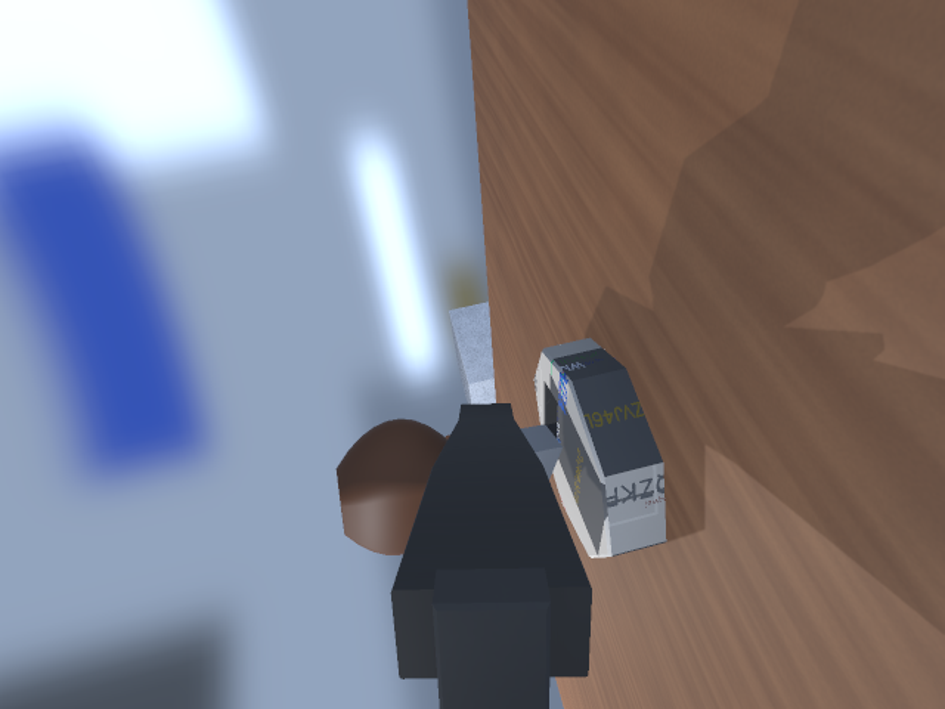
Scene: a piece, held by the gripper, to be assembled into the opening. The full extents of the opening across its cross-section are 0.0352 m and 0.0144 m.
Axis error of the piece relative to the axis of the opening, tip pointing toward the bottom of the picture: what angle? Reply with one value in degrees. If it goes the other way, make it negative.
2.3

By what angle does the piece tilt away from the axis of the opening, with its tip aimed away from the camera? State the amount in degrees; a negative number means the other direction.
14.1

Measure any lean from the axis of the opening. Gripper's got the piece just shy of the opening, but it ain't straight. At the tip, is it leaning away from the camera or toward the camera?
Away

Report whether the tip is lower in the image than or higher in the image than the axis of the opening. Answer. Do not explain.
lower

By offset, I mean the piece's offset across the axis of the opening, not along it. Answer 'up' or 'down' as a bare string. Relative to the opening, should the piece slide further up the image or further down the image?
up

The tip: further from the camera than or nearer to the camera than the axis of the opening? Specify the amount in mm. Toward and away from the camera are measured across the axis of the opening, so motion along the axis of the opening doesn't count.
Hard to tell from this view: somewhere between 16 mm nearer and 4 mm nearer. A closer look or another angle would help.
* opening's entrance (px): [550, 418]
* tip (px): [545, 459]
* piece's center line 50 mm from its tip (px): [411, 487]
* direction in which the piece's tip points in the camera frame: [0.94, -0.12, 0.30]
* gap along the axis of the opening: 7 mm
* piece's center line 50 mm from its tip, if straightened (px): [411, 492]
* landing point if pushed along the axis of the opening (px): [563, 454]
